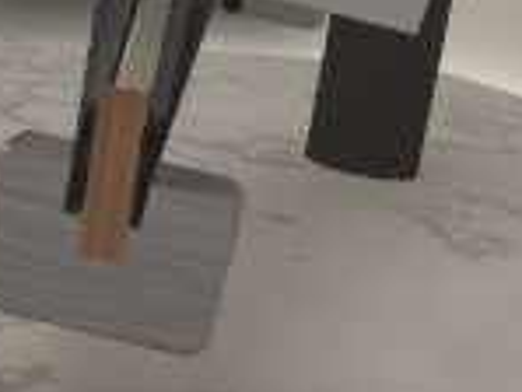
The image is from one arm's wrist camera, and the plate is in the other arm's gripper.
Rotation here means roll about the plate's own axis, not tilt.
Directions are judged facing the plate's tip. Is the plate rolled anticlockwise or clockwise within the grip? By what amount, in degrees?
5° anticlockwise
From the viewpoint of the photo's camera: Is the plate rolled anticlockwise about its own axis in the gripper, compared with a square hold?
yes
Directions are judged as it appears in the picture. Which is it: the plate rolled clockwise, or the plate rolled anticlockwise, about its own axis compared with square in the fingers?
anticlockwise
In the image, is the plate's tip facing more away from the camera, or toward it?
toward
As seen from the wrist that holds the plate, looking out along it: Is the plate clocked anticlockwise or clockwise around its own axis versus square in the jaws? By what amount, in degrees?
5° clockwise
